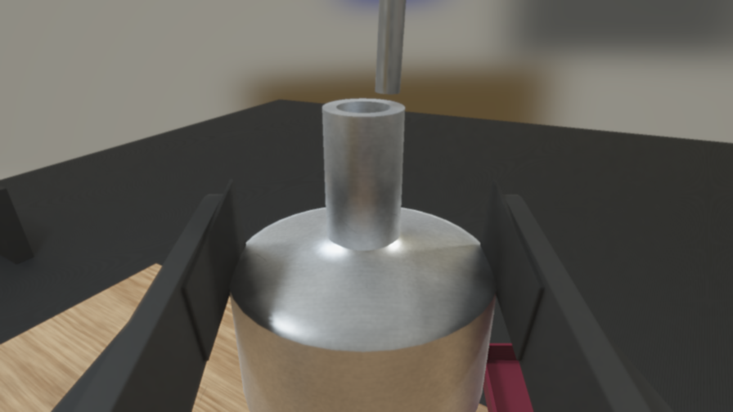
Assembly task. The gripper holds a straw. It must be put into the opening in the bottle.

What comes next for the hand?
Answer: Move the straw 0.53 cm left and 0.35 cm towards the camera. Then slide it straight in.
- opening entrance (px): (363, 106)
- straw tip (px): (387, 91)
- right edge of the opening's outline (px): (391, 107)
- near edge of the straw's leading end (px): (387, 94)
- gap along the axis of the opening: 0.27 cm
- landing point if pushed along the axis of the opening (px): (387, 103)
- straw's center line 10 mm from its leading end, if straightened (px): (388, 44)
